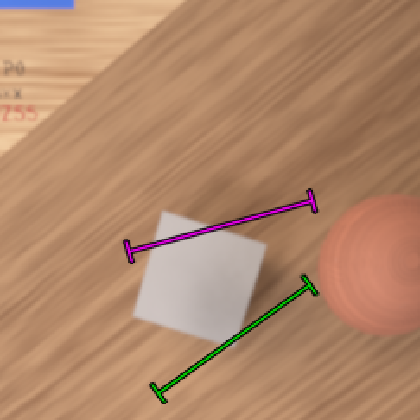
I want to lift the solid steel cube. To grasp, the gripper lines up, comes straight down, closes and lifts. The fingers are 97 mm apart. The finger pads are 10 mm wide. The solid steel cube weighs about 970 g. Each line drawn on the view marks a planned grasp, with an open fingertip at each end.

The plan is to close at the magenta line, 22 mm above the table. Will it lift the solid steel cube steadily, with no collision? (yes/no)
no
